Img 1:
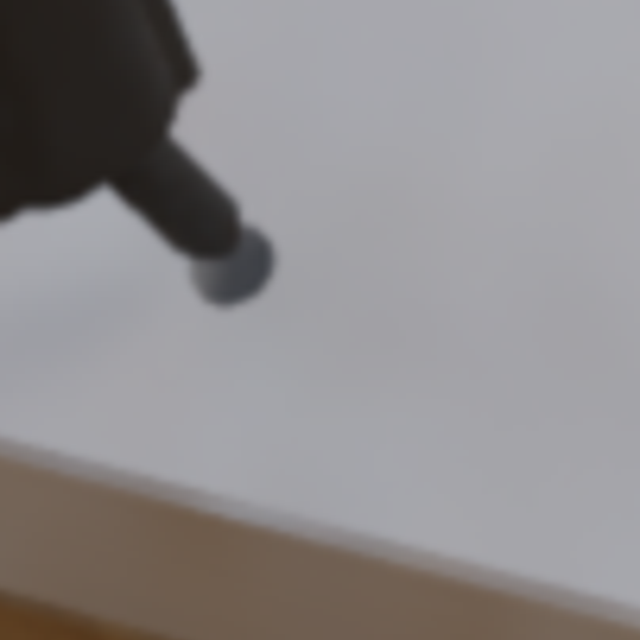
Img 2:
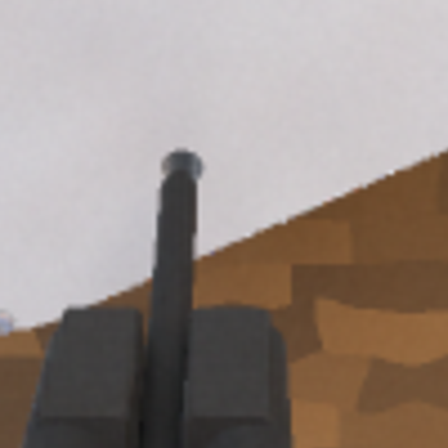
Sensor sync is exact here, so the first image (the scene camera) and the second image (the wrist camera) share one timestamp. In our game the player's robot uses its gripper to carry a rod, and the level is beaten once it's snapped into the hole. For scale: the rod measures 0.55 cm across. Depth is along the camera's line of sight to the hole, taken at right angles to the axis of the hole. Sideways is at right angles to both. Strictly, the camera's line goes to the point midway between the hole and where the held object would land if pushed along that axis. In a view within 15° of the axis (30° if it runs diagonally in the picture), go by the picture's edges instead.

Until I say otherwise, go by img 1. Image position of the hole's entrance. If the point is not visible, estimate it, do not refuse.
x=231, y=264
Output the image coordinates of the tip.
x=221, y=240
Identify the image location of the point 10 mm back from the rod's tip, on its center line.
x=165, y=187
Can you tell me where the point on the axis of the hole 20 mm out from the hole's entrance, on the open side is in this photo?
x=119, y=157
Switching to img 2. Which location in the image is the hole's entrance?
x=182, y=167
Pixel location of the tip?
x=180, y=175
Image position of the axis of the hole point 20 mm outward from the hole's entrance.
x=176, y=253
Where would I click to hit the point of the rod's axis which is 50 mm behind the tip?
x=163, y=433
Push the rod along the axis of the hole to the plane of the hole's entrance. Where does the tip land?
x=180, y=163
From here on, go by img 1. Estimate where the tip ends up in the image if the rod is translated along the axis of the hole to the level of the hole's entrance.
x=237, y=255
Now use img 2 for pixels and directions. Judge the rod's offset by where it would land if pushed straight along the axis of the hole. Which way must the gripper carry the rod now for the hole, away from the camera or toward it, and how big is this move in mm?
Away from the camera, 0.7 mm.
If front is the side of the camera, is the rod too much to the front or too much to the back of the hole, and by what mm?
Too much to the front, 0.7 mm.
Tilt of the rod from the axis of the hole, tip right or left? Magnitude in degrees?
0 deg
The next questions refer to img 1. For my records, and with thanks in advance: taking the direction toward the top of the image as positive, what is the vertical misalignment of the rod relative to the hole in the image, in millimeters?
+0.7 mm
